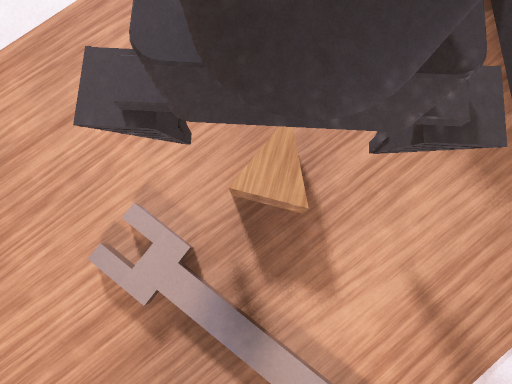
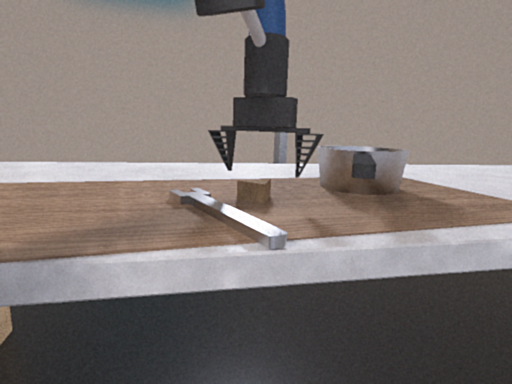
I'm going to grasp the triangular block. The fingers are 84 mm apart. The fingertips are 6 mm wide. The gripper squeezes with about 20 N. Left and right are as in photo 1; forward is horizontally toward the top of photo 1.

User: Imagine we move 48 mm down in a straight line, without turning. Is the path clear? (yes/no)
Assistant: no
